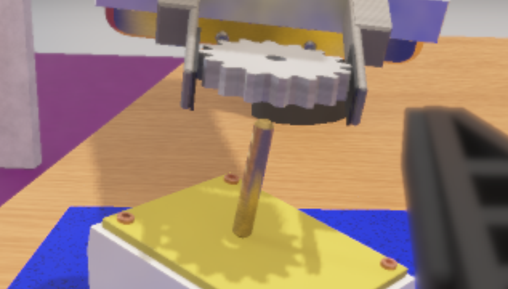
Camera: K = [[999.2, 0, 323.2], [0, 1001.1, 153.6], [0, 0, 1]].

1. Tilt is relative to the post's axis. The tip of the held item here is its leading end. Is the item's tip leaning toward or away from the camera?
It's leaning toward the camera.

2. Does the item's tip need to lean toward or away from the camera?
It needs to lean away from the camera.

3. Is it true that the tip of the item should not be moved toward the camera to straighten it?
Yes

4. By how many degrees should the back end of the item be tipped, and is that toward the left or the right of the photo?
5°, toward the right.
